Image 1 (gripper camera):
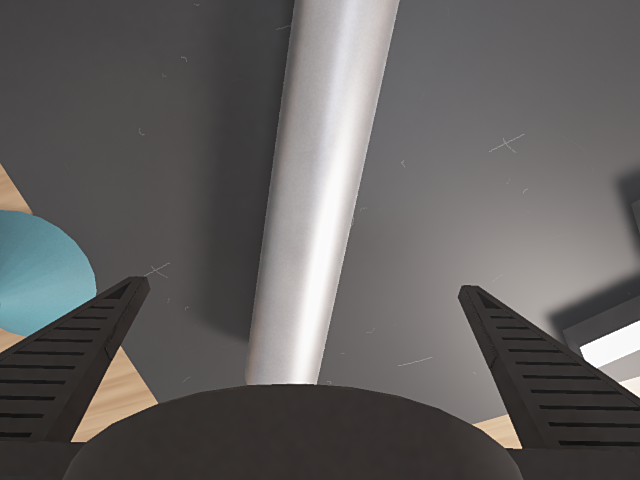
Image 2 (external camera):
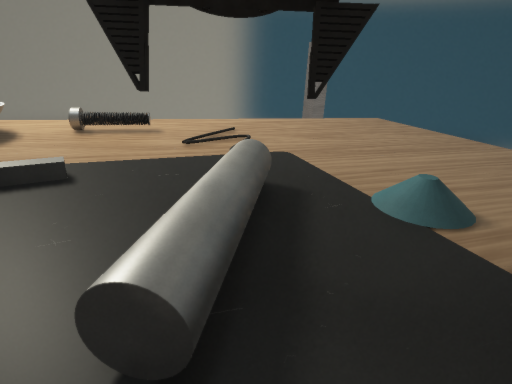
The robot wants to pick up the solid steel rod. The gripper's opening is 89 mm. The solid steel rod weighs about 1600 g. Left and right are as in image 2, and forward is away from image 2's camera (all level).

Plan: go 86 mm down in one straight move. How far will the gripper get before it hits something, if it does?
About 79 mm
